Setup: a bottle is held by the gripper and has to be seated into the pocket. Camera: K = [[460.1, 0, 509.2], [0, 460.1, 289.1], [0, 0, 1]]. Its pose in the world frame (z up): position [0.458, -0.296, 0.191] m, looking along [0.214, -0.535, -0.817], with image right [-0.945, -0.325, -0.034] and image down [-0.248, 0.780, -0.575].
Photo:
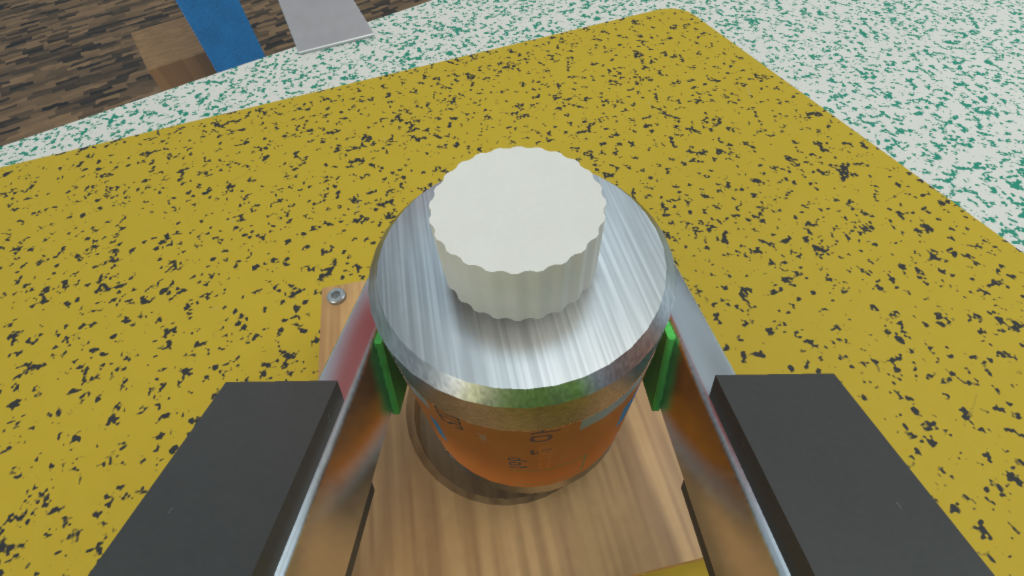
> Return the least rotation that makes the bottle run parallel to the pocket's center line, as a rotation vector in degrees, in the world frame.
[0, -1, 0]
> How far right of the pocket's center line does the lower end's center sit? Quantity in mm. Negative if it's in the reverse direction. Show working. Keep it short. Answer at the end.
Lower end at [526, 394], pocket at [505, 397]
Gap along the axis ≈ 8.5 mm
Pushed straight in, it lands at [526, 405]
Its miss has a component of 20.8 px right
Scale that way ≈ 3.38 px/mm
Offset = 20.8 / 3.38 = 6.2 mm
Answer: 6.2
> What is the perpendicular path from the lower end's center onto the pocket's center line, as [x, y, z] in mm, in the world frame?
[6.7, -0.3, 0.0]
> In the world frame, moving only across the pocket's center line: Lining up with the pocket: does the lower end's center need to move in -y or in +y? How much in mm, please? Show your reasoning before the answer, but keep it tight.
Move right ≈ -6.1 mm, along [-0.93, -0.37, 0.00]
Move away from the camera ≈ 2.8 mm, along [0.37, -0.93, 0.00]
y: -6.1 × -0.37 + 2.8 × -0.93 = -0.3 mm
Answer: -y, 0.3 mm
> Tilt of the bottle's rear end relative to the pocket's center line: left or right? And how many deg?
Left, 1°
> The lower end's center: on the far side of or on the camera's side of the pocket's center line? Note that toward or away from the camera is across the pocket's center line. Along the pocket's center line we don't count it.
Camera's side
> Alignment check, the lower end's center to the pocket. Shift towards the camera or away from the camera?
Away
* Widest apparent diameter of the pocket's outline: 186 px
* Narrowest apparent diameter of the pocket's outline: 177 px
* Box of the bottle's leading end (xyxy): [440, 320, 614, 485]
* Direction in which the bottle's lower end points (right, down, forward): [0.05, 0.57, 0.82]
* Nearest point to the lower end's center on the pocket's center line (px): [503, 386]
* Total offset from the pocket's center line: 6.7 mm
